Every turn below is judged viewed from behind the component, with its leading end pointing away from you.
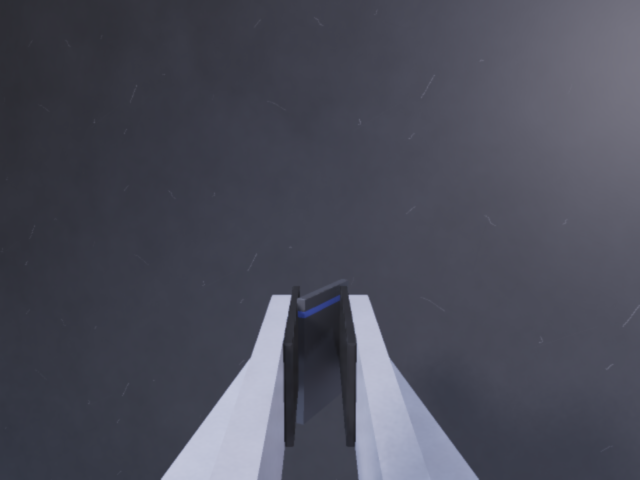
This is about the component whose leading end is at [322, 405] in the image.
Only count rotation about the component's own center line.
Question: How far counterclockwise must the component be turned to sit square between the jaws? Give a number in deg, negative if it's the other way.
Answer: 28
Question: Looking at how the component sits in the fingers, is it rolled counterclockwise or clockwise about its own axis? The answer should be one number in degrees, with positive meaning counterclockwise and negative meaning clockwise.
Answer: -28
